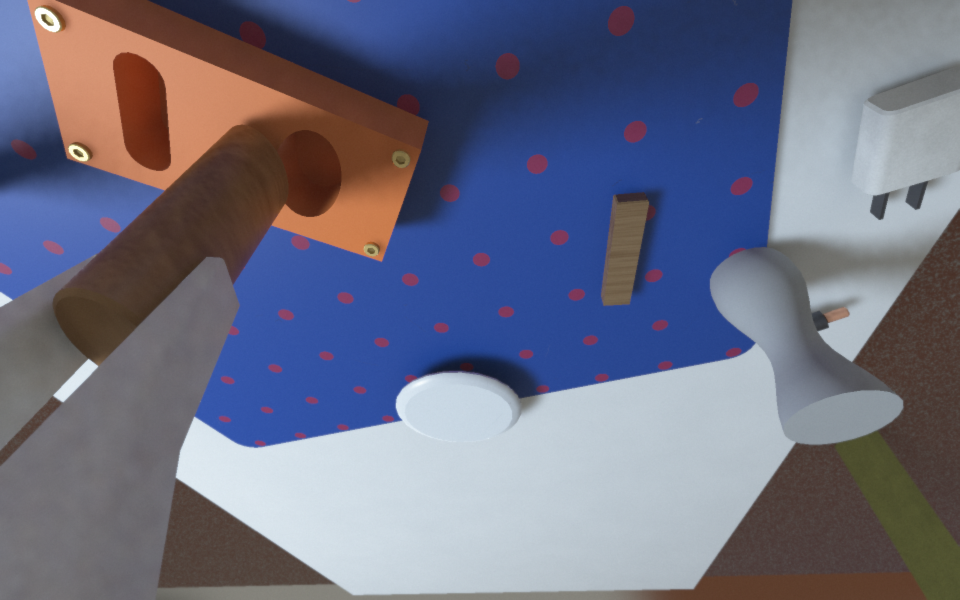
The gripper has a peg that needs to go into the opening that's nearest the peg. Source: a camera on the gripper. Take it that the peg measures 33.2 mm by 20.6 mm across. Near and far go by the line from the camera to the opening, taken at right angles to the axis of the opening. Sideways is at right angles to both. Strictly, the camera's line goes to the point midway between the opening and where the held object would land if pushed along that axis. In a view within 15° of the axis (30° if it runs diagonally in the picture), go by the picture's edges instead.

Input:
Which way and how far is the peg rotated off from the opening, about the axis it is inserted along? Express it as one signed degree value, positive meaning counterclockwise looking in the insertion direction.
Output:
+19°

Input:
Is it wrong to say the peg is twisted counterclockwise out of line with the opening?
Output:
No

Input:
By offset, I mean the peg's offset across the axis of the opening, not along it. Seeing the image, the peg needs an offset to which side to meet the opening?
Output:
The right

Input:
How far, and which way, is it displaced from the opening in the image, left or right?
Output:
14.0 mm left

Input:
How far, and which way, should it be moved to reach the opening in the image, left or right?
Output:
14.0 mm right
